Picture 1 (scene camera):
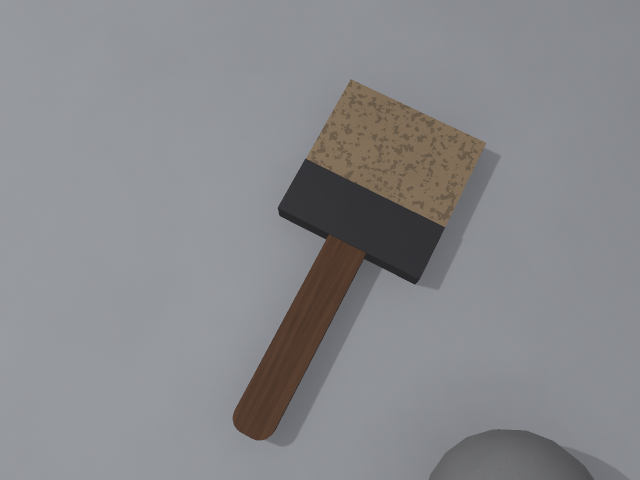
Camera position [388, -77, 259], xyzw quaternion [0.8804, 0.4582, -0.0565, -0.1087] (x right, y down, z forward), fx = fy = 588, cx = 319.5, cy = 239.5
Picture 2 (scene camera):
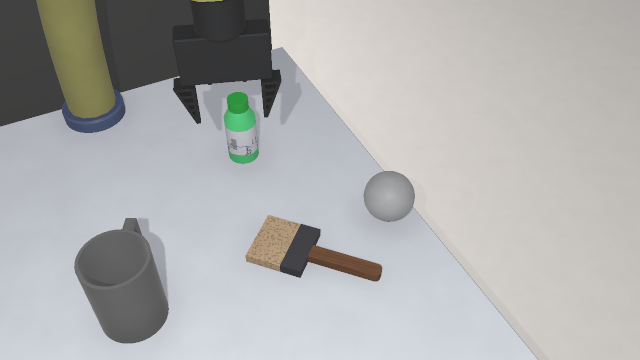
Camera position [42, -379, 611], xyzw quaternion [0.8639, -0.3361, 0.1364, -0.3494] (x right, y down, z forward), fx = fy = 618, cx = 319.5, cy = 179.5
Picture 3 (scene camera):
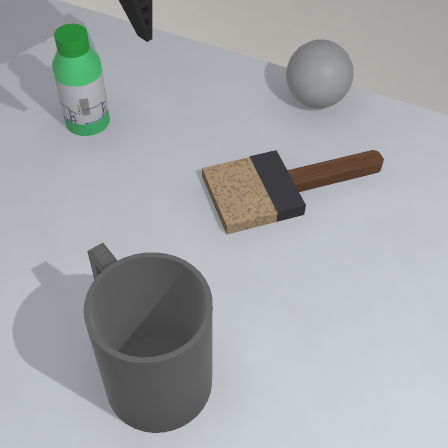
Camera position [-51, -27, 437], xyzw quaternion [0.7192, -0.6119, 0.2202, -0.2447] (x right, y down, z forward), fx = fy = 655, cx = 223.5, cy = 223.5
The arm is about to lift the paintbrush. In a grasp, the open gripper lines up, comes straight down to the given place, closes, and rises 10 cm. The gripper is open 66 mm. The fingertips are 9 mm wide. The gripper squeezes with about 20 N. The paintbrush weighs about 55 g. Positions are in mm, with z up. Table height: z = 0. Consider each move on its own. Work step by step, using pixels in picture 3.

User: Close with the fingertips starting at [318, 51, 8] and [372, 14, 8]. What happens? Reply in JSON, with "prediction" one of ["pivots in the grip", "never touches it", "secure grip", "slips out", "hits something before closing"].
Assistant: Open fingertips: [192, 191] and [243, 152]
Their height above the table: 8 mm
Way in: clear.
The fingers overlap it by 4 mm from their tips.
They meet a corner or a slope.
That's too steep for friction to hold.
Answer: {"prediction": "slips out"}

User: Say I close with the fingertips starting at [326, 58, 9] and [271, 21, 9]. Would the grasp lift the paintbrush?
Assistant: Open fingertips: [185, 182] and [217, 237]
Their height above the table: 9 mm
Way in: clear.
Between the pads: nothing. They close 6 mm to the side of it.
Answer: No.

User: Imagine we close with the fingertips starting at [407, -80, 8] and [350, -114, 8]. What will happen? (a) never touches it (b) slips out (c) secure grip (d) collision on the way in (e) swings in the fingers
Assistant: Open fingertips: [346, 138] and [383, 187]
Their height above the table: 8 mm
Way in: clear.
The fingers overlap it by 4 mm from their tips.
Width at the pads: 18 mm
Once gripped, the pads press on it head-on.
Weight: about 55 g
Center of mass: [278, 184], 84 mm horizontally from the middle of where it's gripped
The pads can hold that.
Answer: c

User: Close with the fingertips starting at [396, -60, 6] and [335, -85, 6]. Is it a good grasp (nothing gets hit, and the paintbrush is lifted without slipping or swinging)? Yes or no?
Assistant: Open fingertips: [325, 146] and [349, 198]
Their height above the table: 6 mm
Way in: clear.
The fingers overlap it by 6 mm from their tips.
Width at the pads: 18 mm
Once gripped, the pads press on it about 5° from head-on.
Weight: about 55 g
Center of mass: [278, 184], 56 mm horizontally from the middle of where it's gripped
The pads can hold that.
Answer: Yes

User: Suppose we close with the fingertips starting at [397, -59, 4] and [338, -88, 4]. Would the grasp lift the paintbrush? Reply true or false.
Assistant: Open fingertips: [323, 146] and [352, 197]
Their height above the table: 4 mm
Way in: clear.
The fingers overlap it by 8 mm from their tips.
Width at the pads: 17 mm
Once gripped, the pads press on it head-on.
Weight: about 55 g
Center of mass: [278, 184], 57 mm horizontally from the middle of where it's gripped
The pads can hold that.
Answer: true
